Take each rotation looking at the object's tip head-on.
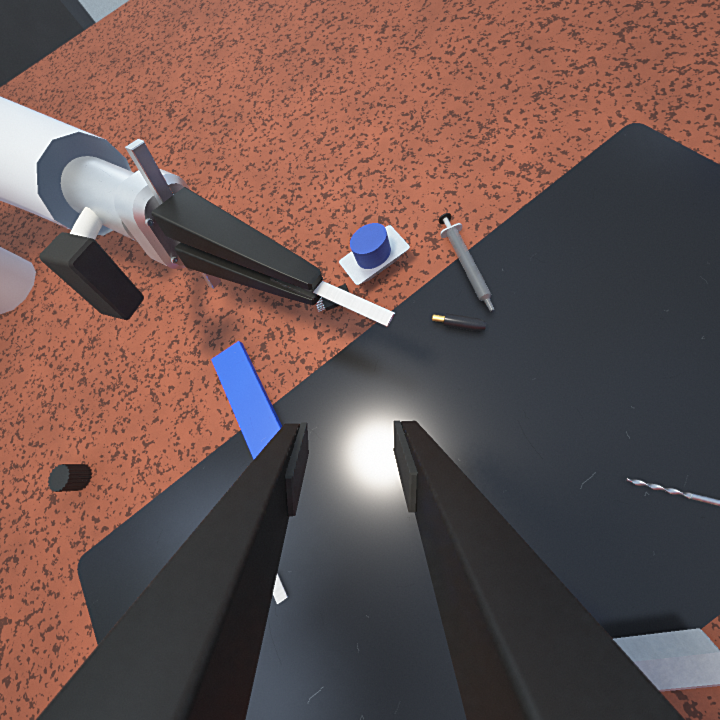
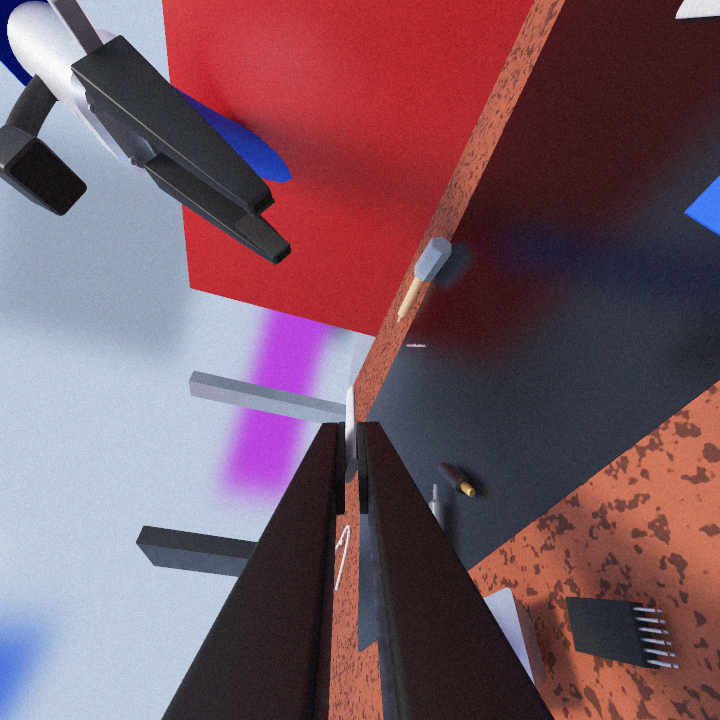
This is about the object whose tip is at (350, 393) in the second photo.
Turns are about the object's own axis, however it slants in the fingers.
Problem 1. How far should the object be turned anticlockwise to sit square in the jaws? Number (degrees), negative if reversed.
-17.5
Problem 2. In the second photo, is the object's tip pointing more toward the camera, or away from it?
Away
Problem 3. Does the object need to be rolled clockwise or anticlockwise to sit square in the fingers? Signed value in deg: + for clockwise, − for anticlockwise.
17.5
